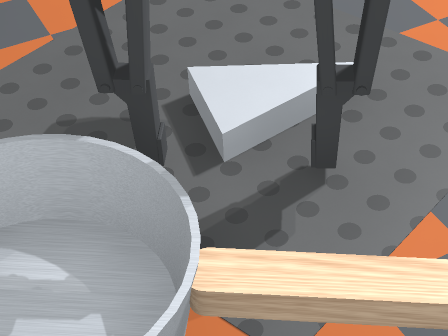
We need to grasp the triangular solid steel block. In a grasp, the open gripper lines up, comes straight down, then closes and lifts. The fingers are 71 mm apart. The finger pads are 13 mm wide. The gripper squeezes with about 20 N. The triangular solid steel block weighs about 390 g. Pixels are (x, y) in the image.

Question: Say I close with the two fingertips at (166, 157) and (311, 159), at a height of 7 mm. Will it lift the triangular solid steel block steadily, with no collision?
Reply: No
